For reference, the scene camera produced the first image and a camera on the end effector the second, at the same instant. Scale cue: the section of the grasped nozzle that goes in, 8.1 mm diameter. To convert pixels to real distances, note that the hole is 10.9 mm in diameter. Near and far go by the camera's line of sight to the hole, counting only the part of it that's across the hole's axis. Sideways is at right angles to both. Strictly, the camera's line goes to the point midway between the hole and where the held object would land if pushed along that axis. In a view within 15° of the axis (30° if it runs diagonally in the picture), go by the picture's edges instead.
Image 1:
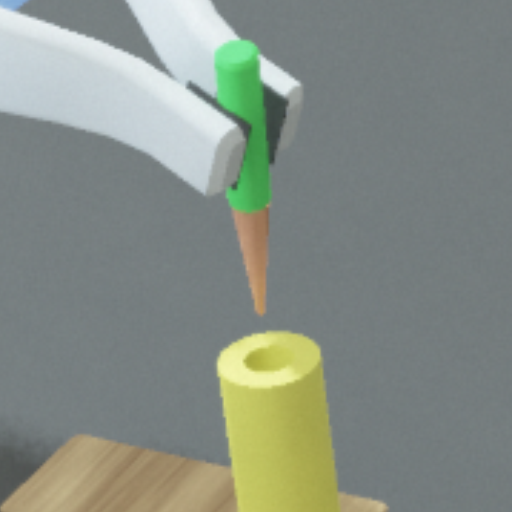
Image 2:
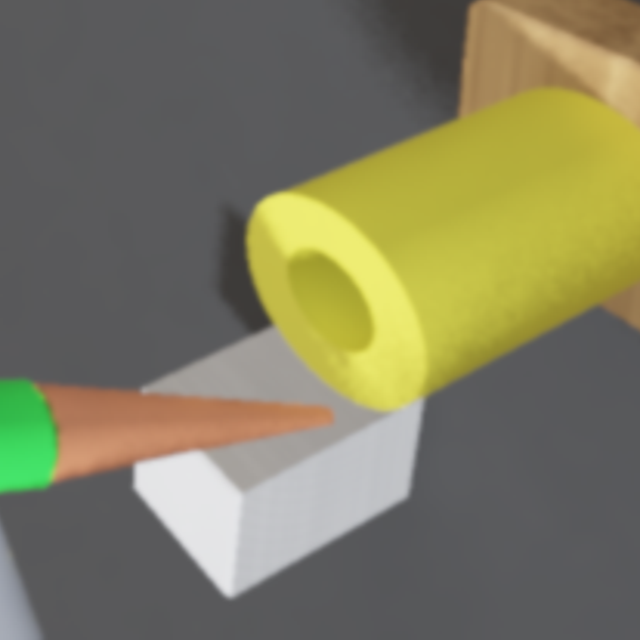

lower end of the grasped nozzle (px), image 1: (260, 311)
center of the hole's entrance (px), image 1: (269, 359)
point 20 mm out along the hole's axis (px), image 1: (258, 277)
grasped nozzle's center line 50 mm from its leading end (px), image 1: (244, 141)
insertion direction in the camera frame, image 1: [0.14, 0.88, 0.46]
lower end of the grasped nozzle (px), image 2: (328, 415)
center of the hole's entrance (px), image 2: (329, 299)
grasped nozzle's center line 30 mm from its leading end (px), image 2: (70, 430)
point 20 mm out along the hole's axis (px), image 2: (187, 366)
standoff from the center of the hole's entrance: 6 mm
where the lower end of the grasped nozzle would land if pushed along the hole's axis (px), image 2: (371, 392)
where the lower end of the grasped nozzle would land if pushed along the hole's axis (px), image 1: (264, 337)
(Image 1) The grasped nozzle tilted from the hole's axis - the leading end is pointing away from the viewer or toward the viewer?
away
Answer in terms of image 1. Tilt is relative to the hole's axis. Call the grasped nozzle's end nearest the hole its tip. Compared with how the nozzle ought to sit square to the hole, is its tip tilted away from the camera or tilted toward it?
Away from the camera
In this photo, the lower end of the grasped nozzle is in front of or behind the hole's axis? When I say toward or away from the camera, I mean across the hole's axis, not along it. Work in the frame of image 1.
behind
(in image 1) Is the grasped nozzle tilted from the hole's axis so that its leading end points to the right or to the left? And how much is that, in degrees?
left, 2°
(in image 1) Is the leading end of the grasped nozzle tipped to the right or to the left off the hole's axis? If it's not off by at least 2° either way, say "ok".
ok
